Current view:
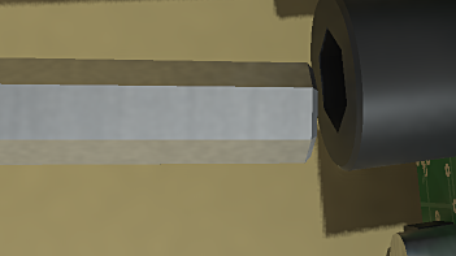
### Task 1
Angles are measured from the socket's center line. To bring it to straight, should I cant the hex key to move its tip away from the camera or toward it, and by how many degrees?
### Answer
Tip away from the camera, 6°

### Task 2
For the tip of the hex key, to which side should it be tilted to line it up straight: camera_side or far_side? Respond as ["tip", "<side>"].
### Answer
["tip", "far_side"]

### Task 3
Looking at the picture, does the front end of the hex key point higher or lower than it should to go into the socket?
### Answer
lower

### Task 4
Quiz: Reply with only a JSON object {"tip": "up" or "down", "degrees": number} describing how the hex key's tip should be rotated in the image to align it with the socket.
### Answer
{"tip": "up", "degrees": 7}

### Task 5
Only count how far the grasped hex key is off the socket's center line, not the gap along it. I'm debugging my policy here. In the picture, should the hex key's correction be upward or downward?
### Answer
Upward

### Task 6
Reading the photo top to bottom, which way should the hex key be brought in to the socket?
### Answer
Toward the top

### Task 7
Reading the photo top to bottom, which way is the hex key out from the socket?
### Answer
Toward the bottom
